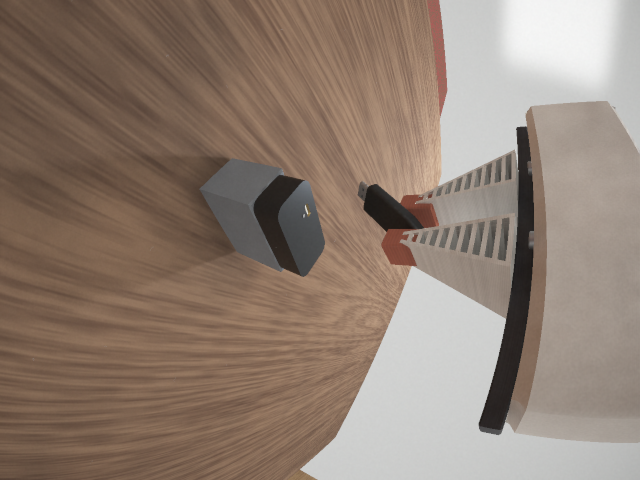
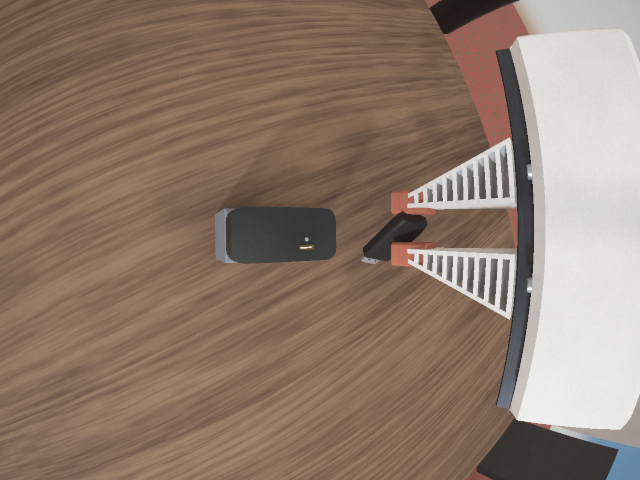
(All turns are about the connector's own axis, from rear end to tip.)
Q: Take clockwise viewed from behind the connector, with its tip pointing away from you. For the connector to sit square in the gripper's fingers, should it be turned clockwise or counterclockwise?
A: Counterclockwise
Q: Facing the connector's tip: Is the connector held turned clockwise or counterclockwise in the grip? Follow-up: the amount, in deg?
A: Counterclockwise, 13.3 degrees
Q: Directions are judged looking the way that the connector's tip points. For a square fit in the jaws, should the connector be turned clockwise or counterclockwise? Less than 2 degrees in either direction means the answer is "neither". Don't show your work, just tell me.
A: Counterclockwise
